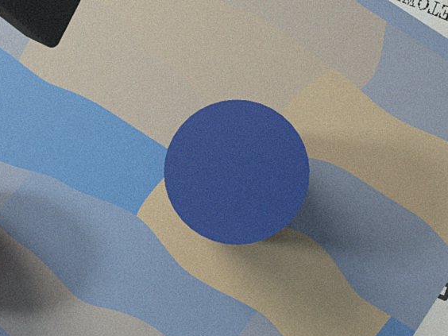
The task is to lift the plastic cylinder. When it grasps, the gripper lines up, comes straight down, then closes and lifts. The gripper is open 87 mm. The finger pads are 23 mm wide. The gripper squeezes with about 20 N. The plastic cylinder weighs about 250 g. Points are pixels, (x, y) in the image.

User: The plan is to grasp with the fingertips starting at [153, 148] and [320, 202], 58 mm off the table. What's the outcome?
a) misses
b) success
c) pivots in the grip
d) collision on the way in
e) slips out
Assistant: b
